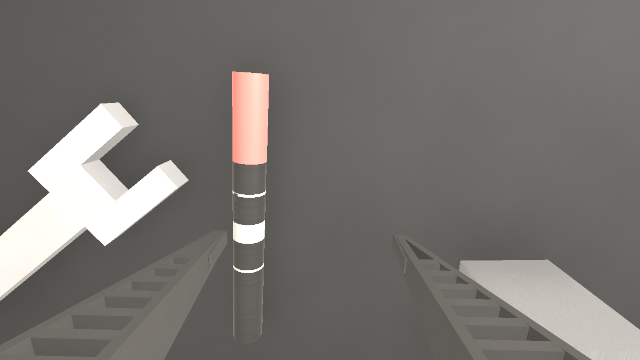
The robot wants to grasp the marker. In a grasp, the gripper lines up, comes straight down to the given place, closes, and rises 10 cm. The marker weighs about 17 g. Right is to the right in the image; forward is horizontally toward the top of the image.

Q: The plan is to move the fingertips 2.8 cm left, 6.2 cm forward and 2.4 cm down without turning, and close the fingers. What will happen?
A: It's held firmly, and lifts cleanly.

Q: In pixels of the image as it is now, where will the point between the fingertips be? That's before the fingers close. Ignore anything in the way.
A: [251, 91]
